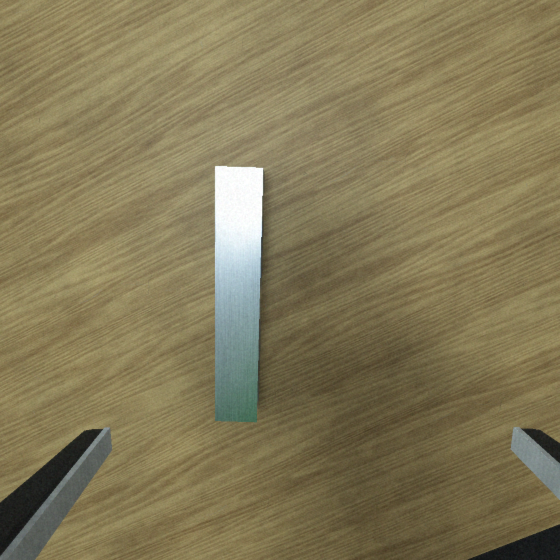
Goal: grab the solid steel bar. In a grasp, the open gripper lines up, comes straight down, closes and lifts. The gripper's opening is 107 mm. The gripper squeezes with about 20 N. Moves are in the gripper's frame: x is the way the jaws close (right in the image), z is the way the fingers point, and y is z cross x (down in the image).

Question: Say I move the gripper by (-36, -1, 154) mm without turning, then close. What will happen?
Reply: It's held firmly, and lifts cleanly.

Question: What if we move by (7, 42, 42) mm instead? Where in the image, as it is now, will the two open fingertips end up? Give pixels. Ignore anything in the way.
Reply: (185, 468) and (451, 468)

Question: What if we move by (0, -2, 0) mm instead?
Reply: (111, 430) and (512, 429)

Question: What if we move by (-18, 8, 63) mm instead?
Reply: (136, 367) and (378, 367)

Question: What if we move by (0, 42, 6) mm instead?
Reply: (132, 550) and (483, 549)

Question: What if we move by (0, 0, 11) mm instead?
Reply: (129, 414) and (487, 414)

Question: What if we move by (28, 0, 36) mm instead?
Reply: (232, 377) and (524, 376)

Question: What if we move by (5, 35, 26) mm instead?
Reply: (168, 483) and (469, 483)

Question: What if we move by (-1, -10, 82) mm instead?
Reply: (185, 315) and (405, 315)
